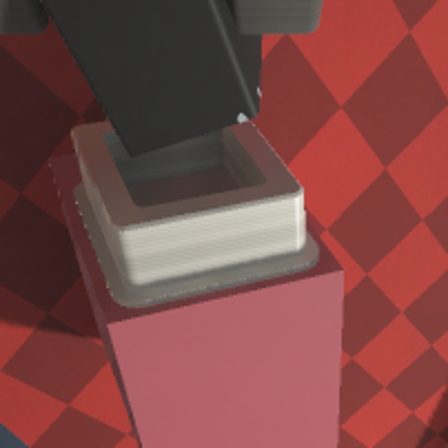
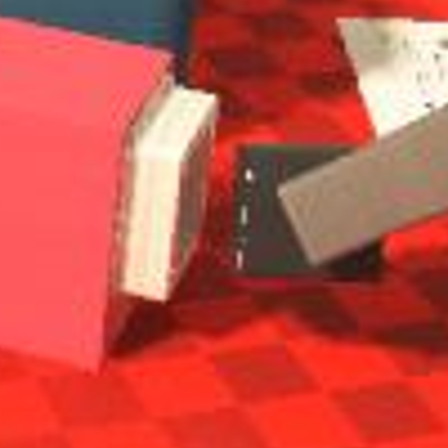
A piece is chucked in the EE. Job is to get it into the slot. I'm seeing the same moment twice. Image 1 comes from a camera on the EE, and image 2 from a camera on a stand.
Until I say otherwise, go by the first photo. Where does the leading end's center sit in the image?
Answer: (198, 86)
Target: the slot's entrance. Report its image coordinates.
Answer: (181, 157)
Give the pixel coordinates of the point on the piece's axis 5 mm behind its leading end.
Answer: (179, 44)
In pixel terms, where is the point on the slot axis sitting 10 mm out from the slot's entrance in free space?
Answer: (168, 73)
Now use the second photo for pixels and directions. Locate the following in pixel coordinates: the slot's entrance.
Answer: (192, 198)
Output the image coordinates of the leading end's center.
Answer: (238, 207)
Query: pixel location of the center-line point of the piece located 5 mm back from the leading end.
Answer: (267, 208)
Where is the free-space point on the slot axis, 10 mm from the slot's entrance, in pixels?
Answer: (247, 211)
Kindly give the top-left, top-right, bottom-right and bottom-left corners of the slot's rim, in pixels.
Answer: (212, 121), (198, 230), (172, 277), (186, 165)
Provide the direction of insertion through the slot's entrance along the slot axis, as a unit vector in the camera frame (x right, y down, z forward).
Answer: [-0.94, -0.21, 0.26]
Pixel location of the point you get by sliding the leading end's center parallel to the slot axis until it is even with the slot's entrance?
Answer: (189, 196)
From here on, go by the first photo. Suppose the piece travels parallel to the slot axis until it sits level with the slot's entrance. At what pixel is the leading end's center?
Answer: (206, 159)
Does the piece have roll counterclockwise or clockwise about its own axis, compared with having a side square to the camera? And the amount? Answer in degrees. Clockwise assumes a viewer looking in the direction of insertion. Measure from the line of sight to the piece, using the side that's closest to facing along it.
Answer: 16.5° clockwise
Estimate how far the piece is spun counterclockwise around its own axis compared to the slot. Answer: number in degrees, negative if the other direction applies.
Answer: -22.2
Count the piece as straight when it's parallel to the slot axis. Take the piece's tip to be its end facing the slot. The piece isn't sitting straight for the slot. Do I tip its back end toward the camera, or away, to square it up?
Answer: Away
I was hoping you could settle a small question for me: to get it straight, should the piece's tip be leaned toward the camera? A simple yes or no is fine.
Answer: Yes
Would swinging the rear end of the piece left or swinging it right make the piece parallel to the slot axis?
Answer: right
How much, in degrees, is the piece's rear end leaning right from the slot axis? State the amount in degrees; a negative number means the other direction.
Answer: -18.5
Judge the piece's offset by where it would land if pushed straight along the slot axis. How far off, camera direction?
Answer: 1.3 mm too close to the camera.
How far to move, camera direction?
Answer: 1.3 mm away from the camera.
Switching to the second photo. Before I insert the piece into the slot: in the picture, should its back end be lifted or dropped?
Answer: Dropped
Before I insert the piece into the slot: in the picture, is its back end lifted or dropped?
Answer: Lifted
